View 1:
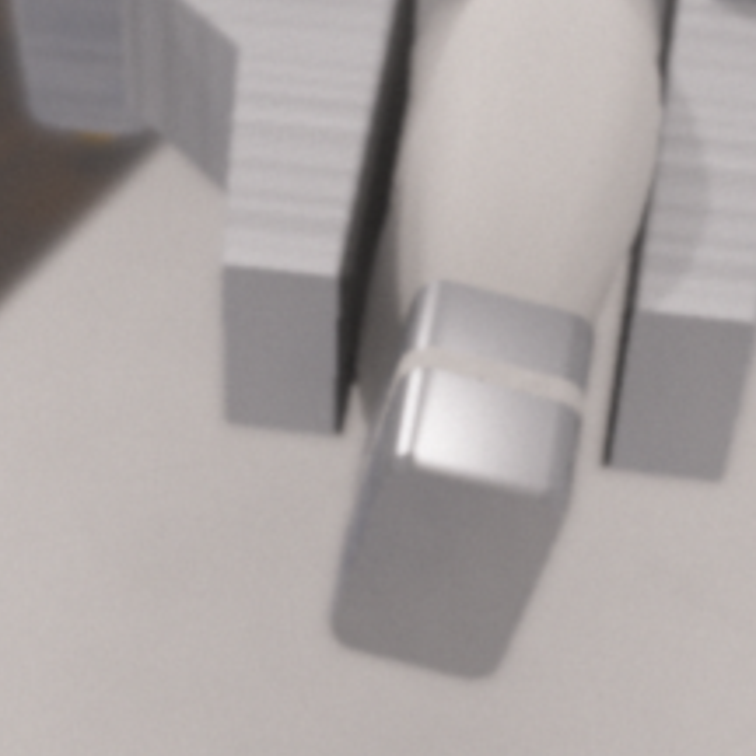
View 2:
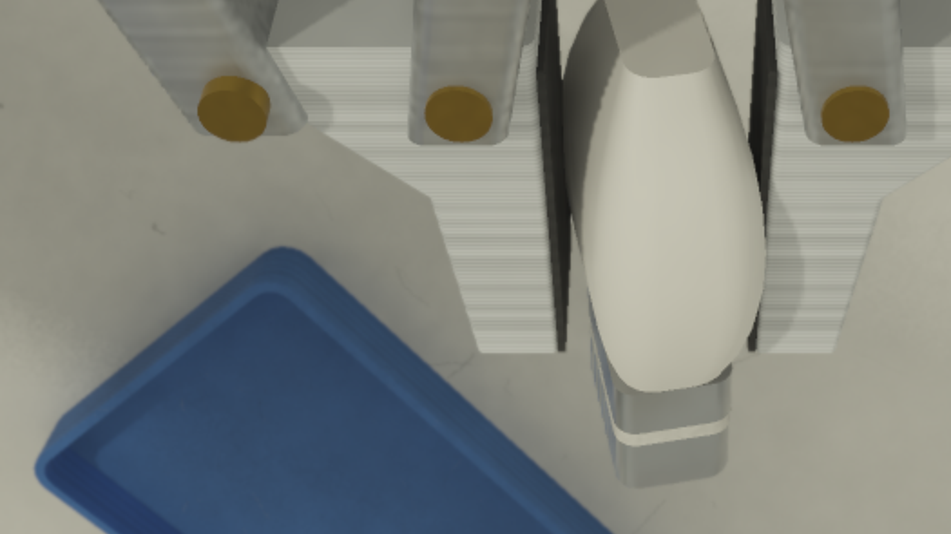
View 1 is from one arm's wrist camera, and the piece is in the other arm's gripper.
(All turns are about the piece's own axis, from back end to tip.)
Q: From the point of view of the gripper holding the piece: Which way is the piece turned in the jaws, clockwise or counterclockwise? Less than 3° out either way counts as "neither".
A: counterclockwise
